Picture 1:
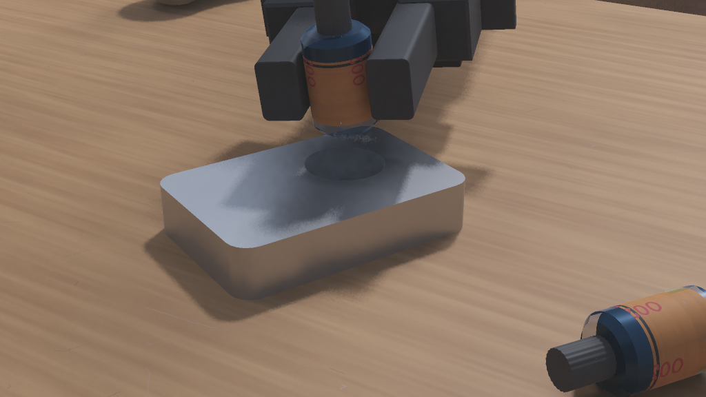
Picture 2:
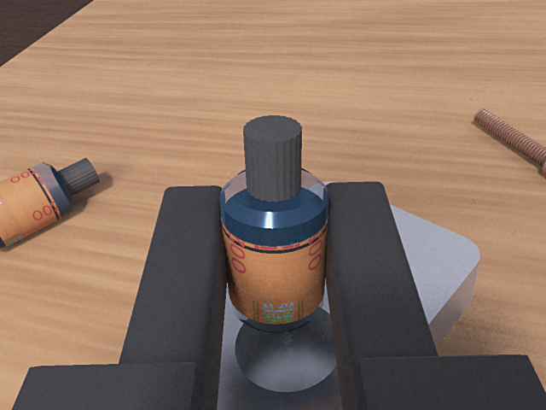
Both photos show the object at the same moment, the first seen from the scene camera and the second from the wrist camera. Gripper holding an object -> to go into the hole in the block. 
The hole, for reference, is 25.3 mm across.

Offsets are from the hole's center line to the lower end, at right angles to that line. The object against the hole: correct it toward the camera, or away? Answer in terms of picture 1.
away
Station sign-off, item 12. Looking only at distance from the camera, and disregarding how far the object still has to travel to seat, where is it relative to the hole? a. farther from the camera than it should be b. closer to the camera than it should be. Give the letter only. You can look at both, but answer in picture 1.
b
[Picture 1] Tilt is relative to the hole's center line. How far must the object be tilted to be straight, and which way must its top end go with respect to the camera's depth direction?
3.5 degrees, top end away from the camera
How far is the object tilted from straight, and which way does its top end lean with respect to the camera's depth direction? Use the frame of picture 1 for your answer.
3.5 degrees, top end toward the camera
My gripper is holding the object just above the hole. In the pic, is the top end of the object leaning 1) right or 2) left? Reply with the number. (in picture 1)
2
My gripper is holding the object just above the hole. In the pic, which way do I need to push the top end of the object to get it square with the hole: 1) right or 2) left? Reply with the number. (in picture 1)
1
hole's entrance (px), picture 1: (344, 163)
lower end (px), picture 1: (347, 124)
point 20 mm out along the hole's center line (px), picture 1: (344, 103)
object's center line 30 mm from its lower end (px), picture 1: (335, 31)
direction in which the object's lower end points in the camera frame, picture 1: [0.12, 0.86, 0.50]
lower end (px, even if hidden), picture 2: (276, 302)
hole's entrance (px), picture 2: (288, 342)
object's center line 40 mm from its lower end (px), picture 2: (272, 142)
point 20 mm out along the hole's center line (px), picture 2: (278, 286)
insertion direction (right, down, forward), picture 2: [0.12, 0.75, 0.65]
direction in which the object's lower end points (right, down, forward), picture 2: [0.02, 0.81, 0.58]
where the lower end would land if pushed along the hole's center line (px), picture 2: (283, 339)
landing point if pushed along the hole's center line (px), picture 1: (347, 164)
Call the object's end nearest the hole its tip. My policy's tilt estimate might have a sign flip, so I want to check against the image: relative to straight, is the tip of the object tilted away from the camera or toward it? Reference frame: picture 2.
The tip is tilted toward the camera.
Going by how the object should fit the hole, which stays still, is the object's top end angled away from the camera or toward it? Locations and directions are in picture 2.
The top end is angled 4.3 degrees away from the camera.
